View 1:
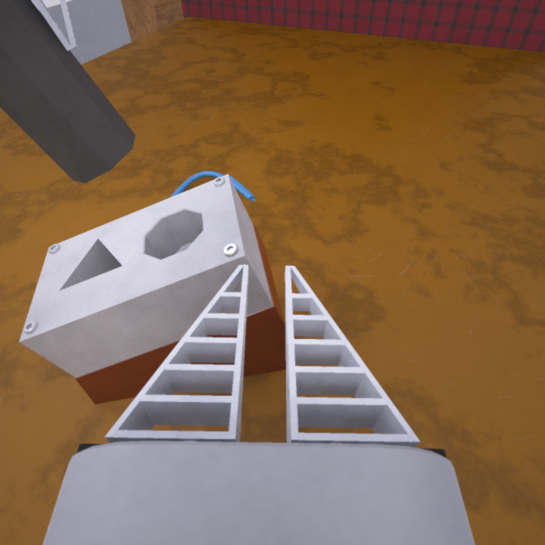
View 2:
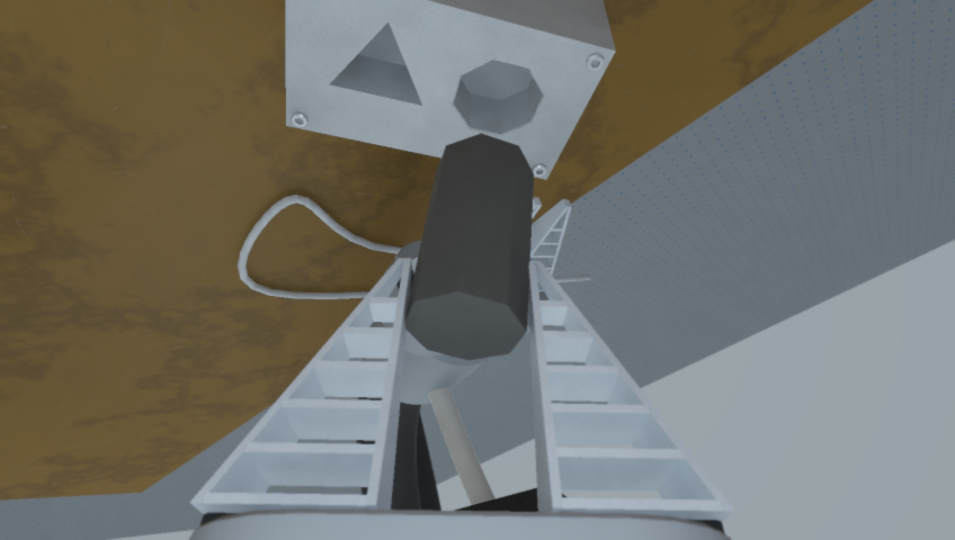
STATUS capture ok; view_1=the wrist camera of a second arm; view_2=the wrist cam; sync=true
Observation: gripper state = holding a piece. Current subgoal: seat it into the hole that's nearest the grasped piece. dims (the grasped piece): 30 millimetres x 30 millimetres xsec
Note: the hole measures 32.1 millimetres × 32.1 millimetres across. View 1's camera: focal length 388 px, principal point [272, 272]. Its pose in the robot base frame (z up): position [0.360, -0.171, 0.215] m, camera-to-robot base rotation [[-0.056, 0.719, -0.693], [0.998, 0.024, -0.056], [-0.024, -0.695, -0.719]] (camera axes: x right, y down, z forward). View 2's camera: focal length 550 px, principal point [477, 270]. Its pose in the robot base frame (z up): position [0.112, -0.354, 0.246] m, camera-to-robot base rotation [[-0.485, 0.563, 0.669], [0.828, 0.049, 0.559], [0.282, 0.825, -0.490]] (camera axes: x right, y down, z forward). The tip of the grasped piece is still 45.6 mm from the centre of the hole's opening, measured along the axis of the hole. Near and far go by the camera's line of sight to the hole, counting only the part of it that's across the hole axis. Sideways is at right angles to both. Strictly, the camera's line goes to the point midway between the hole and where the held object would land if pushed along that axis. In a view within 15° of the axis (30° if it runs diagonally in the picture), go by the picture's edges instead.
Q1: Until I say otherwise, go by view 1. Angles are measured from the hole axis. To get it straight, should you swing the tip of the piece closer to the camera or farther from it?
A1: farther
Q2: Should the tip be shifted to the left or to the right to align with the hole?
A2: right
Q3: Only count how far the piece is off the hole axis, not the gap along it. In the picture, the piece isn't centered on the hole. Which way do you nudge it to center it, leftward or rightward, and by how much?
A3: Rightward, 4.8 mm
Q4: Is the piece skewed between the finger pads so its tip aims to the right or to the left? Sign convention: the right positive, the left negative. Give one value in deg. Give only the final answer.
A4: +5
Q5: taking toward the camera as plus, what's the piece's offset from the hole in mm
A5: -6.4 mm
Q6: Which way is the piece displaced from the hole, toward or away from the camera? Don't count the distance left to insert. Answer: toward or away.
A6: away
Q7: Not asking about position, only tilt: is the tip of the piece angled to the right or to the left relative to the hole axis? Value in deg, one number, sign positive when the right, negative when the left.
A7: +5
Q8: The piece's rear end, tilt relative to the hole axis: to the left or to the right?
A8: left
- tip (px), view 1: [104, 157]
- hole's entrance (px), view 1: [172, 232]
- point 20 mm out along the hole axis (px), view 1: [151, 202]
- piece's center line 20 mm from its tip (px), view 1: [68, 116]
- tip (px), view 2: [484, 173]
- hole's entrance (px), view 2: [497, 100]
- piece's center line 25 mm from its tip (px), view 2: [477, 229]
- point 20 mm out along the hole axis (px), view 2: [498, 135]
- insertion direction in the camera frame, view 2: [0.00, -0.81, 0.58]
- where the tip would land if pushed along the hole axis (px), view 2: [483, 87]
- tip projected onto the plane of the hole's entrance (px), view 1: [160, 232]
